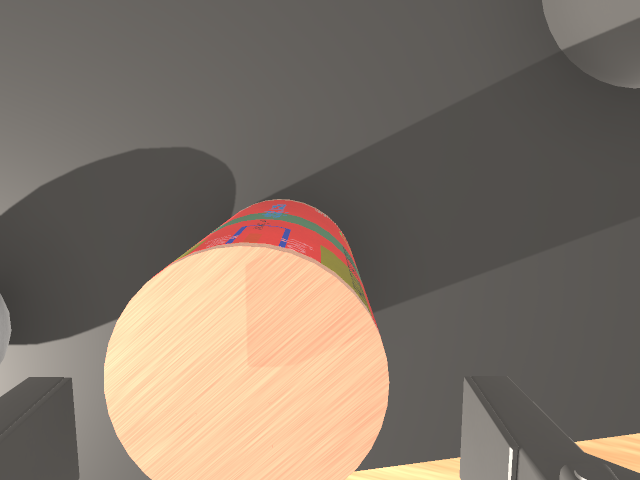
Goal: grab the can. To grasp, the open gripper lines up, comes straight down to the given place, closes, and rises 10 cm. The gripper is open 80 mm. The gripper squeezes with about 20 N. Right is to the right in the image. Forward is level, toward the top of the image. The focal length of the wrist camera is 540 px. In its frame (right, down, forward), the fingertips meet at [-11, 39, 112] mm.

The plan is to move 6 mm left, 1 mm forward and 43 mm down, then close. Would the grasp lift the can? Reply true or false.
true

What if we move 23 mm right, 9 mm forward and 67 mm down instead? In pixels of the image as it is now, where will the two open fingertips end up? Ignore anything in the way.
[236, 299] and [480, 299]
